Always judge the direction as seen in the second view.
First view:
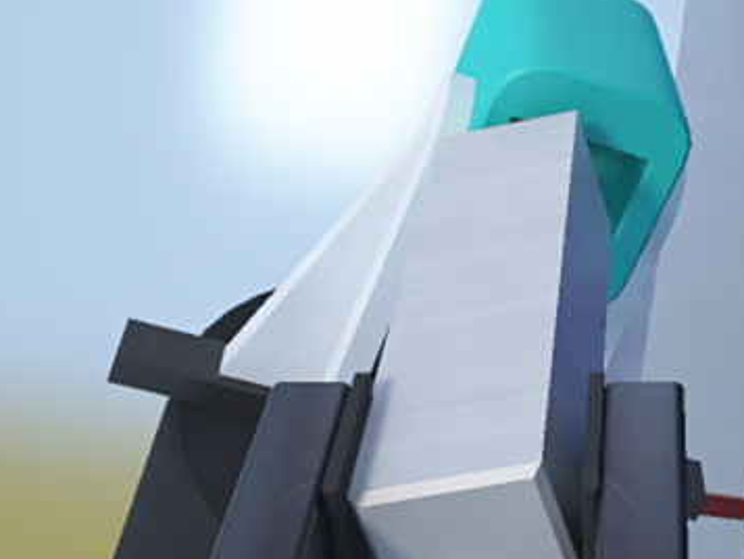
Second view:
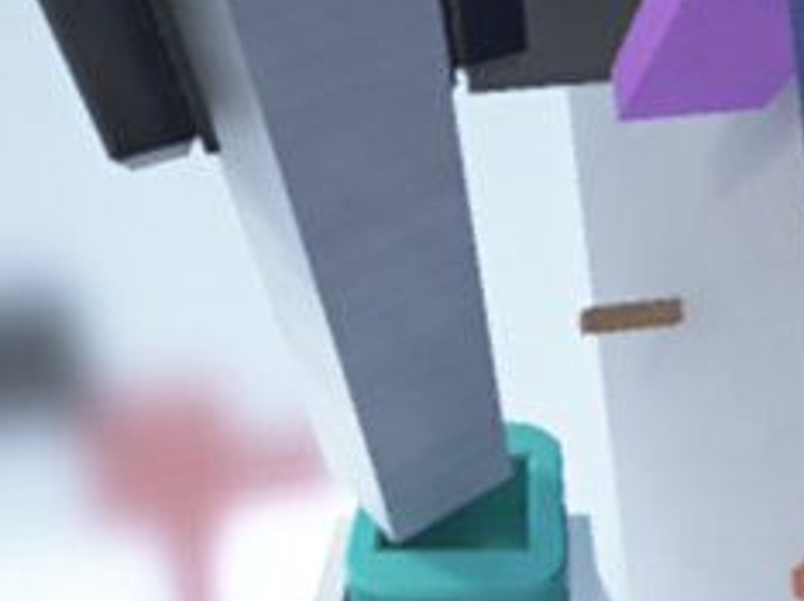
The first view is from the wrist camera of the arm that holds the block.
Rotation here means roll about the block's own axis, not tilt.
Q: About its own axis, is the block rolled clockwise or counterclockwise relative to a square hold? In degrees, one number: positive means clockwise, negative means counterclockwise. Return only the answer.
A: -13

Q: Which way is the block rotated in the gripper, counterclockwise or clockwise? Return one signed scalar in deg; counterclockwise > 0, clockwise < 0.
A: 13

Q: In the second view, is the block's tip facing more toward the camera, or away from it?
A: away
